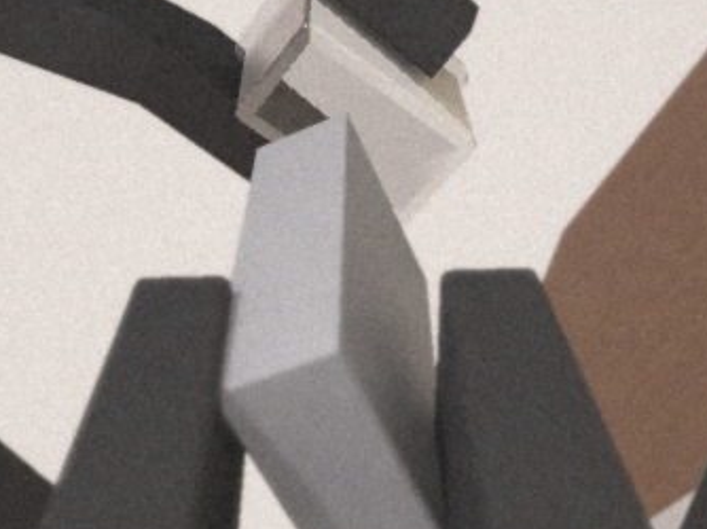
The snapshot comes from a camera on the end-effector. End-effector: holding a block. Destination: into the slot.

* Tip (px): (345, 215)
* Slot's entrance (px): (357, 131)
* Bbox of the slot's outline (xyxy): [254, 41, 459, 212]
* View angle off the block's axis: 28 deg
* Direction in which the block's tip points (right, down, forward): [0.03, -0.52, 0.86]
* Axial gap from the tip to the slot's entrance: 20.7 mm
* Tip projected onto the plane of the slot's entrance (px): (341, 130)

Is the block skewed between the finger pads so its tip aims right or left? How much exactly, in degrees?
2 deg right

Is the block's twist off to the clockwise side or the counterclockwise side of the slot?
clockwise

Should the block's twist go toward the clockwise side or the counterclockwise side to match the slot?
counterclockwise

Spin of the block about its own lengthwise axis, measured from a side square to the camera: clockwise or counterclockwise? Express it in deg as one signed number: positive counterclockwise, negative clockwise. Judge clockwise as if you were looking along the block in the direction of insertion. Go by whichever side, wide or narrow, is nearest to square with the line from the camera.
+26

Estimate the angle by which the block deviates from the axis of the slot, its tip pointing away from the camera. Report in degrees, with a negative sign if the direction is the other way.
+2

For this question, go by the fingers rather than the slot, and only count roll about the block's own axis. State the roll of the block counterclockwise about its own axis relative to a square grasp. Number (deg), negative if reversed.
+23
